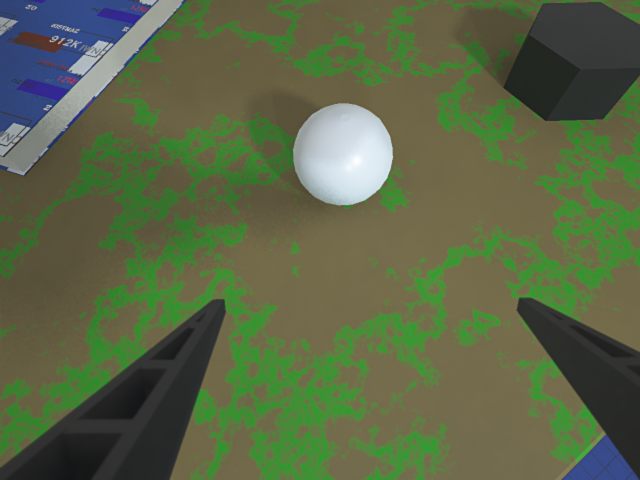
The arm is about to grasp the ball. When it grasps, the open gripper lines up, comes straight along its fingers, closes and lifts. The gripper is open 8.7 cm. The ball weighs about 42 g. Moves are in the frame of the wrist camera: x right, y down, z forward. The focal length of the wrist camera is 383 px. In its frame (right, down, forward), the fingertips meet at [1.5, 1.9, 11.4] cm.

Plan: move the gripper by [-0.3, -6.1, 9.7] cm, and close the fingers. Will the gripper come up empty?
No.

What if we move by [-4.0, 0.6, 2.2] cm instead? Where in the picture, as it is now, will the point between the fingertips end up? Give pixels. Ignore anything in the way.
[250, 311]

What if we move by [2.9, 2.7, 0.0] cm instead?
[470, 396]

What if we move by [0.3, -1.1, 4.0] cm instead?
[365, 261]

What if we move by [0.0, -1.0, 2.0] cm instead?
[364, 266]
